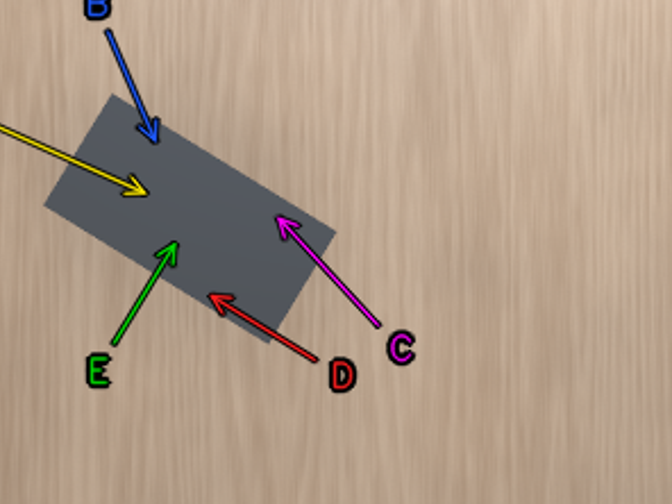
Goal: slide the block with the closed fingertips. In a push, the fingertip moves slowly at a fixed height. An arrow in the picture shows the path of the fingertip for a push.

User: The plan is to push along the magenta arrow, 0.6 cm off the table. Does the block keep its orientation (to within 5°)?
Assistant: No
